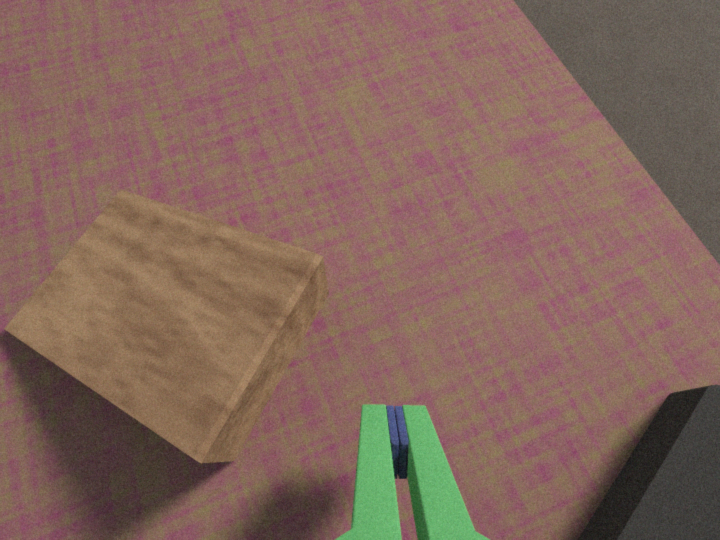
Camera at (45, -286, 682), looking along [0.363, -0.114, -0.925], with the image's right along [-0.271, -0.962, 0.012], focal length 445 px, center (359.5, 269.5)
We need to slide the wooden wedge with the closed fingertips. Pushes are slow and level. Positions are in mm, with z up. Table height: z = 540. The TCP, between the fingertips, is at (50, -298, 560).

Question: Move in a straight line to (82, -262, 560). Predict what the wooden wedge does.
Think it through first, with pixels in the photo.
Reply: The push goes from (393, 421) to (235, 339).
In the photo, it goes mostly left.
The center of mass is at (192, 318). Projected to the push's height, it's at (181, 309).
The push's line passes through the center of mass.
Pushing left, through the center of mass, slides it with almost no turn.
Answer: It slides along with almost no turn.
